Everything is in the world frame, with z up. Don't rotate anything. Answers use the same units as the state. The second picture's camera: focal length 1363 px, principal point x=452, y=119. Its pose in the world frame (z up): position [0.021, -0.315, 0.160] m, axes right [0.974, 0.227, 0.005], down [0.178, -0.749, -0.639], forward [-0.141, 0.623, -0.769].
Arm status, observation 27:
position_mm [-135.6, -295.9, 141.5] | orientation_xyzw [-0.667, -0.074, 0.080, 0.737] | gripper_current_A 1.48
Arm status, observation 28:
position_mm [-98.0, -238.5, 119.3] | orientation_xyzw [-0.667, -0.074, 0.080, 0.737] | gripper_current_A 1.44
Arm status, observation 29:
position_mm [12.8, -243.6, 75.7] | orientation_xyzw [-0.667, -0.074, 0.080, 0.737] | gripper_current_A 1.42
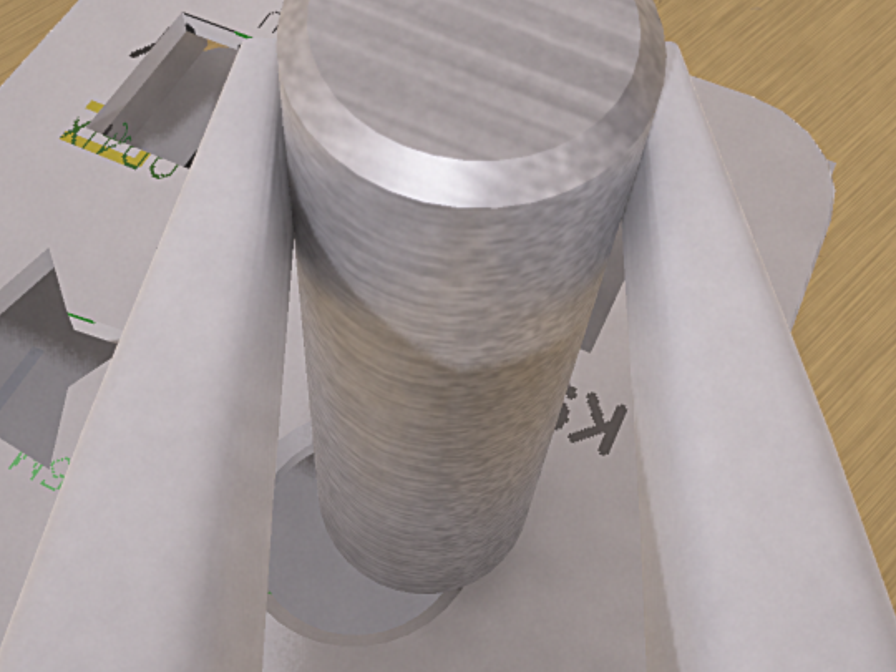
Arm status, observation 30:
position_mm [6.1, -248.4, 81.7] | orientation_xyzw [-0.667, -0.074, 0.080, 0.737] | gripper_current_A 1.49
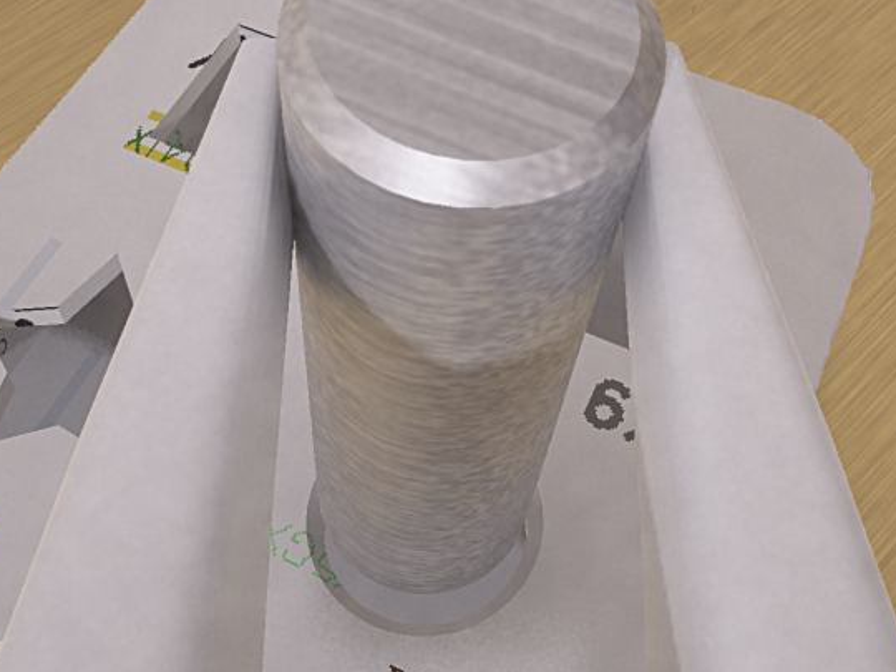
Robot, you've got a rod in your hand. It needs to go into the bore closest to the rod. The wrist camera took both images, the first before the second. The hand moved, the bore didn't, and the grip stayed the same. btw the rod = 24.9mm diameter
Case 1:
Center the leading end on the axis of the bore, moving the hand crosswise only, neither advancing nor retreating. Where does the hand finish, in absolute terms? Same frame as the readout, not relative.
[6.1, -248.4, 81.7]
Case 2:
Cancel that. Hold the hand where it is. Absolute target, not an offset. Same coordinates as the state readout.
[6.1, -248.4, 81.7]
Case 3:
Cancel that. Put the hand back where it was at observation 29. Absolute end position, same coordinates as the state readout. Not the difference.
[12.8, -243.6, 75.7]
